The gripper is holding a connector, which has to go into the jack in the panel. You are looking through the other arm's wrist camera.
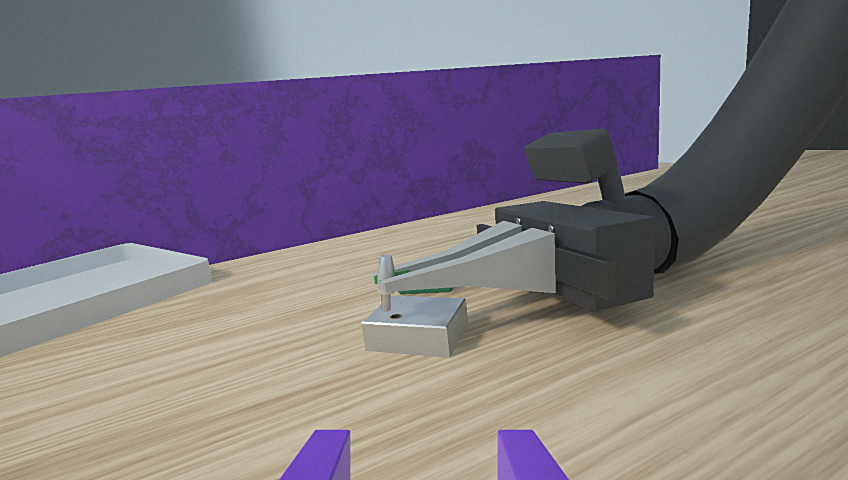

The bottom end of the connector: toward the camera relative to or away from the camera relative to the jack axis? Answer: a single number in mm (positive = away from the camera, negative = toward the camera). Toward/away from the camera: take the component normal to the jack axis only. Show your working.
Tip at (386, 310), jack at (395, 316)
Gap along the axis ≈ 7.2 mm
Pushed straight in, it lands at (387, 321)
Its miss has a component of 4.2 px toward the camera
Scale that way ≈ 0.73 px/mm
Offset = 4.2 / 0.73 = 5.8 mm
Answer: -5.8
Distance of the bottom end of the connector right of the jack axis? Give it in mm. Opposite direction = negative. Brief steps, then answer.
Tip at (386, 310), jack at (395, 316)
Gap along the axis ≈ 7.2 mm
Pushed straight in, it lands at (387, 321)
Its miss has a component of 8.4 px left
Scale that way ≈ 1.76 px/mm
Offset = 8.4 / 1.76 = 4.8 mm
Answer: -4.8
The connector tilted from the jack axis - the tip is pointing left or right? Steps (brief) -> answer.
Tip at (386, 310)
30 mm back along its center line: (386, 258)
If it were straight, that would be at (378, 259)
The difference has a component of 7.2 px right
At about 1.86 px/mm, that's 7.2 / 1.86 = 3.9 mm
Its back end leans asin(3.9 / 30) = 7° that way, so its tip points left
Answer: Left
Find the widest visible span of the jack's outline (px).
10 px
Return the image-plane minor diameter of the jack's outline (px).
4 px
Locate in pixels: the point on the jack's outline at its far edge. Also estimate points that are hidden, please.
(395, 314)
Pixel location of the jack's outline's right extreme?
(400, 315)
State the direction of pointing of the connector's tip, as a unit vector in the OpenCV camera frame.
[-0.02, 0.97, 0.25]
